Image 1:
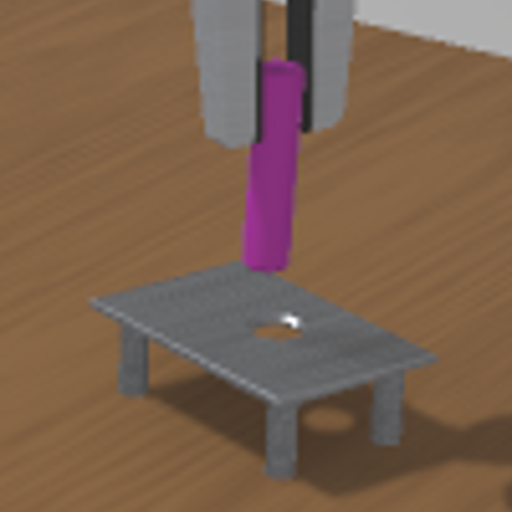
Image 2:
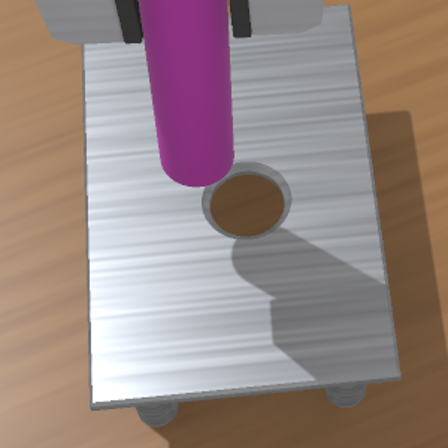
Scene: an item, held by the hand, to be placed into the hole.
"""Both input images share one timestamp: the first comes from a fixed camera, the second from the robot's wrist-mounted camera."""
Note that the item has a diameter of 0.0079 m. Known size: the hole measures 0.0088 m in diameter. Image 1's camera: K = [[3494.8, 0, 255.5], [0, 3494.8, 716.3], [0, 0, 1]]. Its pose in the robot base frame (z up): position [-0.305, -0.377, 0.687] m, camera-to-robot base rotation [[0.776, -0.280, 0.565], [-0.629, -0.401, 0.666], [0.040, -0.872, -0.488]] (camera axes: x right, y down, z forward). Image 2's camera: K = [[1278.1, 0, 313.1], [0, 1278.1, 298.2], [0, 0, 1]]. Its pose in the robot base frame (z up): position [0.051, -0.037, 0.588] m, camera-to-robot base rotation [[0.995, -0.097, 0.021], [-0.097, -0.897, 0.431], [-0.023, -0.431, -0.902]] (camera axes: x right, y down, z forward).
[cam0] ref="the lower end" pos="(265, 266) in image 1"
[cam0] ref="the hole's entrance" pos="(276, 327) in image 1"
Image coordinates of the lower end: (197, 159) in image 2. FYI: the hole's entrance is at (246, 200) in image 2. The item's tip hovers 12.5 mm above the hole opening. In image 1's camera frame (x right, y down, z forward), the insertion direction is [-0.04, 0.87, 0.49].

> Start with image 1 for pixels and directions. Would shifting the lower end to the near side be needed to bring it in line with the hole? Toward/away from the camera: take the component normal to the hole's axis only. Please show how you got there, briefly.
Image 1: lower end at (265, 266), hole at (276, 327)
Image 2: lower end at (197, 159), hole at (246, 200)
Let g be the gap along the axis, d the offset away from image 1's camera, and s the offset to the right in image 1
s ≈ -2.4 mm
In image 1 it looks 9.9 mm out along the axis: 0.92 g + 0.39 d = 9.9
In image 2 it looks -4.6 mm across the axis (right is positive): 0.68 d + 0.73 s = -4.6
Solving: g = 12.5 mm, d = -4.2 mm
Answer: No
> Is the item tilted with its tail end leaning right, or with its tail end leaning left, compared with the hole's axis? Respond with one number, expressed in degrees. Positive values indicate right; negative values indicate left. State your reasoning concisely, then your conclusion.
Lower end at (265, 266)
30 mm back along its center line: (278, 89)
If it were straight, that would be at (273, 91)
The difference has a component of 5.7 px right
At about 6.21 px/mm, that's 5.7 / 6.21 = 0.9 mm
Its tail end leans asin(0.9 / 30) = 2° that way, so its lower end points left
Answer: 2
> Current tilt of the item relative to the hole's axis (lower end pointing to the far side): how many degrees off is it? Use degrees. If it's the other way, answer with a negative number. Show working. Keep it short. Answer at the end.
If it were straight, the item would be seen about 68° from end-on
It's seen about 71° from end-on
Its tail end leans 71 - 68 = 3° to the far side, so its lower end points to the near side
Answer: -3
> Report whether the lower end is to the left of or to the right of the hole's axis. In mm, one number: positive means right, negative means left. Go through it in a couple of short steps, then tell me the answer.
Lower end at (265, 266), hole at (276, 327)
Gap along the axis ≈ 12.5 mm
Pushed straight in, it lands at (262, 336)
Its miss has a component of 14.3 px left
Scale that way ≈ 5.98 px/mm
Offset = 14.3 / 5.98 = 2.4 mm
Answer: -2.4
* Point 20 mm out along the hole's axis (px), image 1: (282, 214)
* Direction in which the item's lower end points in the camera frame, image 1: [-0.07, 0.89, 0.44]
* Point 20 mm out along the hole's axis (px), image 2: (232, 102)
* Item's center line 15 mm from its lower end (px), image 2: (189, 73)
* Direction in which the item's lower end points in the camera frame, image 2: [-0.03, 0.45, 0.89]
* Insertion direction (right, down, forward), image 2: [0.02, 0.43, 0.90]
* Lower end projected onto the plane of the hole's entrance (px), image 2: (208, 216)
